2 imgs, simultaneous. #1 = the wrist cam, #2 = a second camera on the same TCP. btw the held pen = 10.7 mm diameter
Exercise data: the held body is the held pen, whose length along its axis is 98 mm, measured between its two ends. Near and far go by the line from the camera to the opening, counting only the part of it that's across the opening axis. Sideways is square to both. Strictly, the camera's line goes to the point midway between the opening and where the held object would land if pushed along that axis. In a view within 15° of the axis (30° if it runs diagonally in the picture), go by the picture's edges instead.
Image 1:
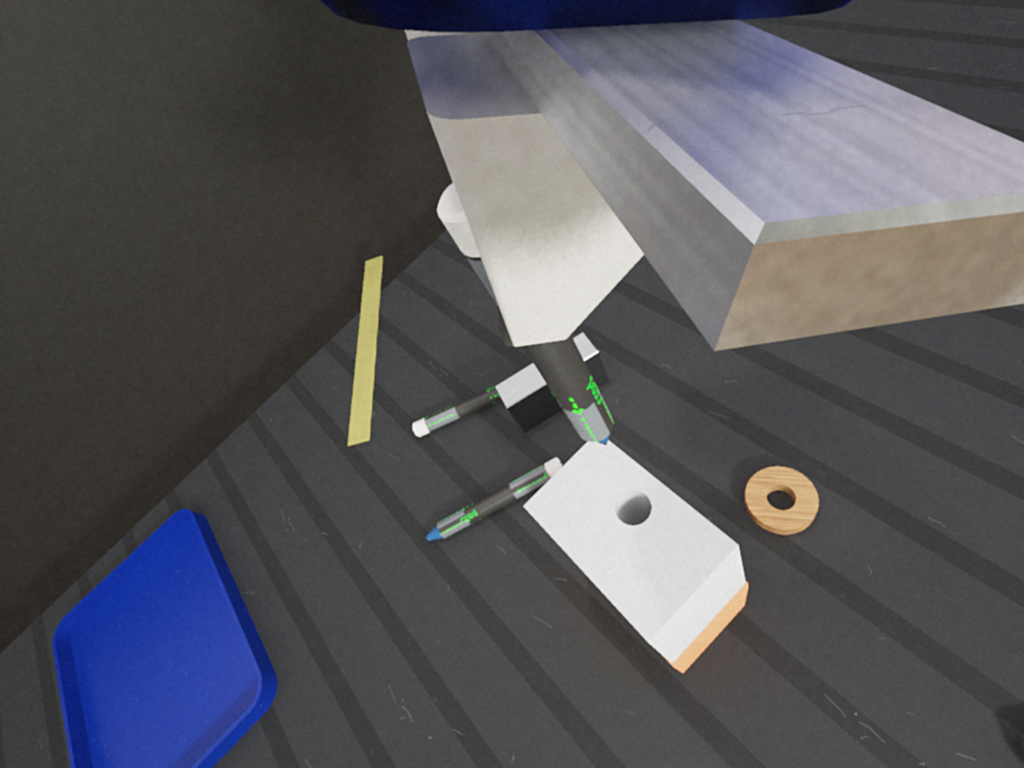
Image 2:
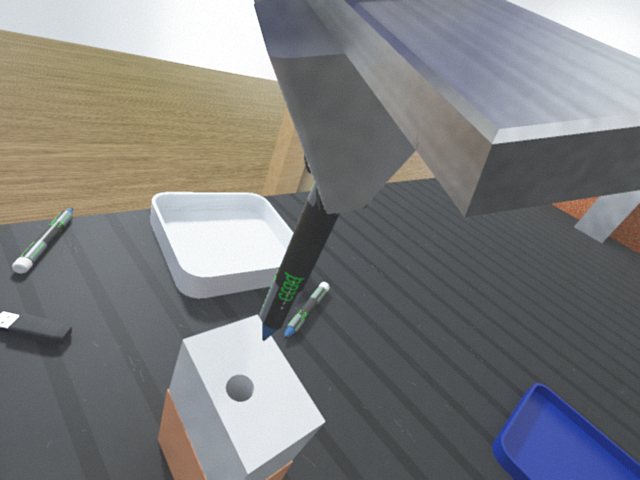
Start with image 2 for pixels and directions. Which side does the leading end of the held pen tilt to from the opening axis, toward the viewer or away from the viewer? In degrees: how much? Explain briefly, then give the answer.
If it were straight, the held pen would be seen about 38° from end-on
It's seen about 41° from end-on
Its back end leans 41 - 38 = 3° away from the viewer, so its leading end points toward the viewer
Final answer: toward, 3°
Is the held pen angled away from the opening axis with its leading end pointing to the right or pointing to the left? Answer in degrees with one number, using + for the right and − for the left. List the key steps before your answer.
Leading end at (263, 340)
50 mm back along its center line: (307, 241)
If it were straight, that would be at (310, 247)
The difference has a component of 4.8 px to the left
At about 3.19 px/mm, that's 4.8 / 3.19 = 1.5 mm
Its back end leans asin(1.5 / 50) = 2° that way, so its leading end points to the right
Final answer: 2
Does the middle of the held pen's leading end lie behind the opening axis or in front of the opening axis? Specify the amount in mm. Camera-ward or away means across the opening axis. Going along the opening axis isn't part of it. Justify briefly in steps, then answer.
Image 2: leading end at (263, 340), opening at (240, 387)
Image 1: leading end at (605, 443), opening at (633, 507)
Let g be the gap along the axis, d the offset away from image 2's camera, and s the offset to the right in image 2
s ≈ -0.2 mm
In image 2 it looks 18.6 mm out along the axis: 0.51 g + 0.86 d = 18.6
In image 1 it looks 20.2 mm out along the axis: 0.4 g - 0.75 d + 0.53 s = 20.2
Solving: g = 43.2 mm, d = -4.0 mm
Final answer: in front, 4.0 mm
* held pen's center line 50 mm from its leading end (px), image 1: (556, 356)
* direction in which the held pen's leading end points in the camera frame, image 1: [0.37, 0.50, 0.78]
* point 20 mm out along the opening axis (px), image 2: (251, 364)
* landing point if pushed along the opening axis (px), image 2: (236, 395)
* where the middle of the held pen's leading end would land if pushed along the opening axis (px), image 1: (635, 497)
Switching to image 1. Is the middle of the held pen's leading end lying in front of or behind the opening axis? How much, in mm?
behind, 3.2 mm
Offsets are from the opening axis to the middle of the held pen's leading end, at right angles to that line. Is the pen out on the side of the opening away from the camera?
Yes
